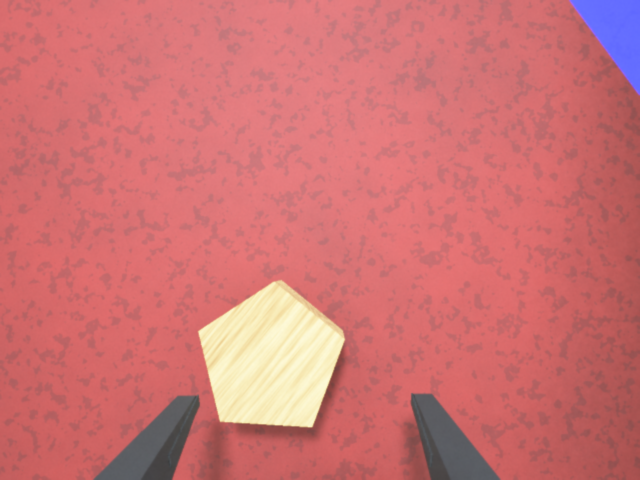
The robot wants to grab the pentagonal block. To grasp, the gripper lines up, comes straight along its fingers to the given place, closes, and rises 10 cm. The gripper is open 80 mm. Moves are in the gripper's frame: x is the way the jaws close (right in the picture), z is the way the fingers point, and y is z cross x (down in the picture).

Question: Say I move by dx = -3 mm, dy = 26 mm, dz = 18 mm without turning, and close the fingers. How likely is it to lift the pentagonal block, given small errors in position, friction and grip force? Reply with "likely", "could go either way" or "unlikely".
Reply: unlikely

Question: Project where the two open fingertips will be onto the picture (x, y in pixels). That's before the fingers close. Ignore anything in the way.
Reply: (211, 423) and (392, 422)

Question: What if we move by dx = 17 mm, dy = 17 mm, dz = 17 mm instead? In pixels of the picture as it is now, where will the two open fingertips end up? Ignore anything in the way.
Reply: (255, 408) and (441, 407)

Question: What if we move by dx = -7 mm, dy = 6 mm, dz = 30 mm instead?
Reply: (206, 368) and (381, 366)

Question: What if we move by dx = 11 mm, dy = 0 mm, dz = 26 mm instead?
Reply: (241, 361) and (423, 359)

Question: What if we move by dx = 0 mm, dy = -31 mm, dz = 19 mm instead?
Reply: (206, 303) and (404, 301)

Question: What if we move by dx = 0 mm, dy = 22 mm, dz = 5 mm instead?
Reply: (208, 438) and (406, 437)
